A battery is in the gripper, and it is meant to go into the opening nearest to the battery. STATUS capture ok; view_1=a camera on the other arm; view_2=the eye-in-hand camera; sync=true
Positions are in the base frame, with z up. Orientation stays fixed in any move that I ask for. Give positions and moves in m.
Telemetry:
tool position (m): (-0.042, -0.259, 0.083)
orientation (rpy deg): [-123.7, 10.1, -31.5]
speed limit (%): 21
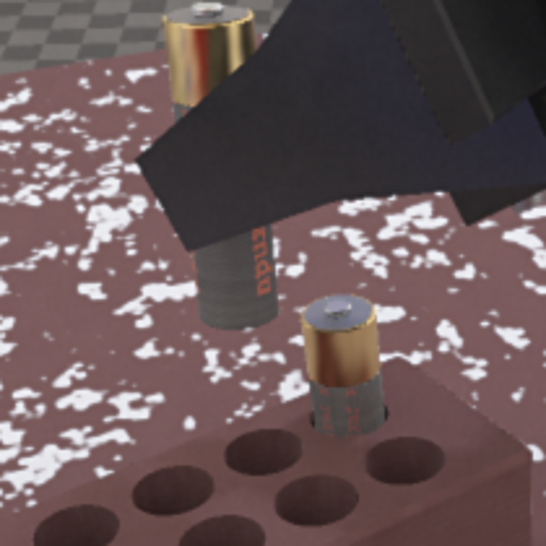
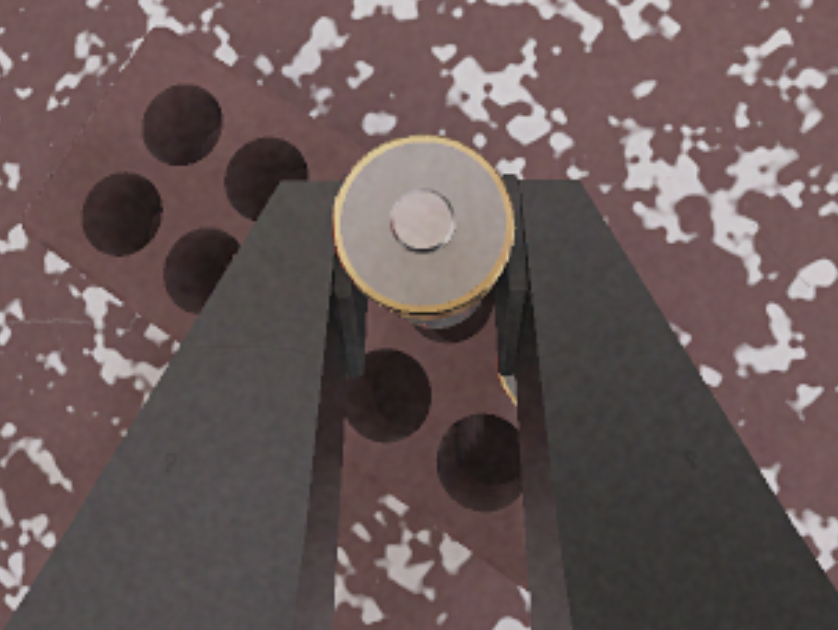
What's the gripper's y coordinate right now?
-0.259 m
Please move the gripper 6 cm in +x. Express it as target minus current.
(0.060, 0.000, 0.000)
